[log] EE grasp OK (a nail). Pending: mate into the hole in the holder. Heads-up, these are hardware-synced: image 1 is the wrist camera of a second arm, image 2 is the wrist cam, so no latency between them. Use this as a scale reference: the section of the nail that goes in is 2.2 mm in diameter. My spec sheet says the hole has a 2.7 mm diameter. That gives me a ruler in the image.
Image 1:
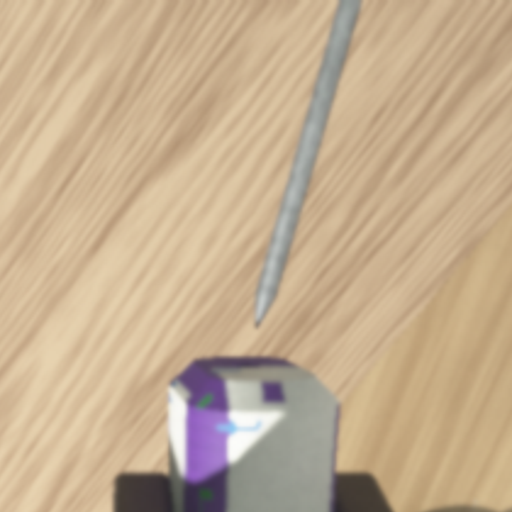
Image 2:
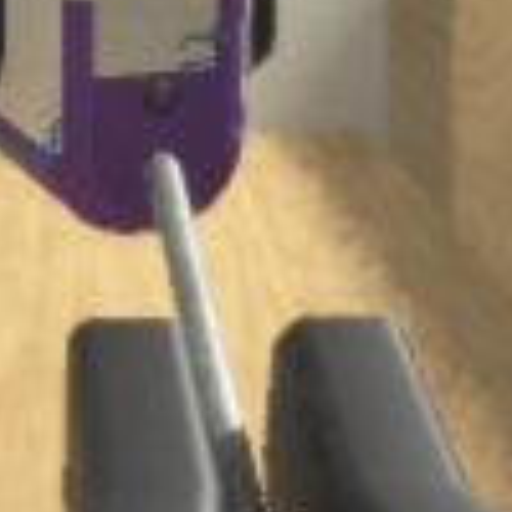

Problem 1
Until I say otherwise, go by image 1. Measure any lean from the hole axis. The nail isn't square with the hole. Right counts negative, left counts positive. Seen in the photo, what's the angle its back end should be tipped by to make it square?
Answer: 14°
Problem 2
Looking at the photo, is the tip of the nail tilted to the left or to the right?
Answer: To the left.
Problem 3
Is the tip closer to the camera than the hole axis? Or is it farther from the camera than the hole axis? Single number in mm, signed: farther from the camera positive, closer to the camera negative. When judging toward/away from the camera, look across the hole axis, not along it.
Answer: 3.2
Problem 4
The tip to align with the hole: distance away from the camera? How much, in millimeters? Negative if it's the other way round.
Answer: -3.2
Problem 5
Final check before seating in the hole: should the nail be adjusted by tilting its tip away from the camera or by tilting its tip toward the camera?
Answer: It should be adjusted by tilting its tip 9° away from the camera.
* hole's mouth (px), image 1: [246, 365]
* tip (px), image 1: [256, 328]
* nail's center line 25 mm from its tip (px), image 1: [333, 61]
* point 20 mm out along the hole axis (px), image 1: [255, 141]
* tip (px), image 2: [158, 153]
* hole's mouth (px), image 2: [162, 96]
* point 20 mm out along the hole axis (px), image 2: [283, 170]
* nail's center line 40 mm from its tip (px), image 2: [226, 440]
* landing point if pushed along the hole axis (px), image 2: [141, 141]
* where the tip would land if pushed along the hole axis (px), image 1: [254, 361]
